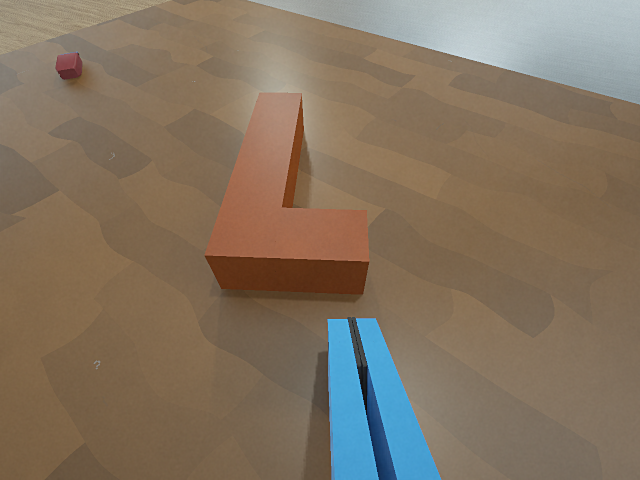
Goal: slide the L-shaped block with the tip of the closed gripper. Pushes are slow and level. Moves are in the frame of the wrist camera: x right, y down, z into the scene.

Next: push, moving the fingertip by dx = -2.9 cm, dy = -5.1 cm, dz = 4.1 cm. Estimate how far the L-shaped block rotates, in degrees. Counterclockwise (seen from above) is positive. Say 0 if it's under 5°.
0
